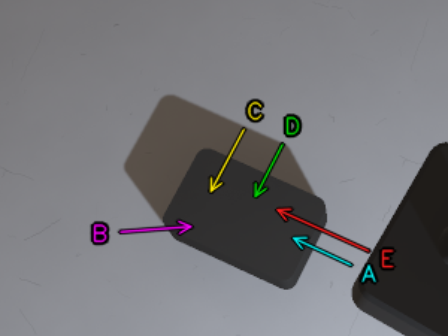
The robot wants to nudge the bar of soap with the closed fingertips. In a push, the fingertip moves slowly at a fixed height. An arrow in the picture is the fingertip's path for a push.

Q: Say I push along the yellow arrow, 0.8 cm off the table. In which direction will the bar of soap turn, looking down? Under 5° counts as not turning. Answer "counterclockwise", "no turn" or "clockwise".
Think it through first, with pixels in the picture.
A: The push goes from [244, 129] to [211, 190].
In the picture, it goes mostly down.
The center of mass is at [246, 219].
The push's line passes left of the center of mass.
Pushing down, left of the center of mass, turns it counterclockwise.
Answer: counterclockwise
